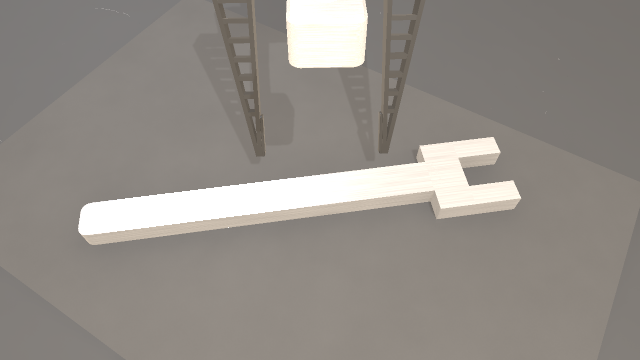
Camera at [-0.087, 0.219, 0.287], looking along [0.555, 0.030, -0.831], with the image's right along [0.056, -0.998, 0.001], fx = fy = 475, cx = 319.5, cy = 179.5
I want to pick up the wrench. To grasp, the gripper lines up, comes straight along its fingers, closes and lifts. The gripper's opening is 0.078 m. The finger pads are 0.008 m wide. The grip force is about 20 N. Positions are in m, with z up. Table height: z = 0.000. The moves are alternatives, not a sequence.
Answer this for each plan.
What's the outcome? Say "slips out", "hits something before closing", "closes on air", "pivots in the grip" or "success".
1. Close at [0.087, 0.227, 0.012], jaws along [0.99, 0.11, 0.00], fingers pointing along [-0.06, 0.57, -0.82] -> success
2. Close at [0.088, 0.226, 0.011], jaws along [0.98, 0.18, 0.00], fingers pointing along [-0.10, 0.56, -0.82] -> success
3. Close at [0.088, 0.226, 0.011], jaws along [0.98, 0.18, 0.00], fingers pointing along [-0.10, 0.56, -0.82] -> success
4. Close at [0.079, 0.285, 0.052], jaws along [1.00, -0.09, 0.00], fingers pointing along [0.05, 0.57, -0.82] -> closes on air
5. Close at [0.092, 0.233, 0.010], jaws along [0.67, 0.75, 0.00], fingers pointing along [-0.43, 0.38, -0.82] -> slips out
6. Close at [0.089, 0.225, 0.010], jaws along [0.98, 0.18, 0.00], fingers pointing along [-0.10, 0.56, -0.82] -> success
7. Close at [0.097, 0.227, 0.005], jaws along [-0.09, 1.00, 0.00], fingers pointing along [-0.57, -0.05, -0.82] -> hits something before closing
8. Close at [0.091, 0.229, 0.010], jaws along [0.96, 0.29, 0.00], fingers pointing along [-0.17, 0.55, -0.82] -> success
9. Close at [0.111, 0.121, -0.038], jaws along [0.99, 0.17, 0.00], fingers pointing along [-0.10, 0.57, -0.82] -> hits something before closing
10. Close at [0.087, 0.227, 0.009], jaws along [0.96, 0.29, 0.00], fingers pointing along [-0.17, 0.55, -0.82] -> success
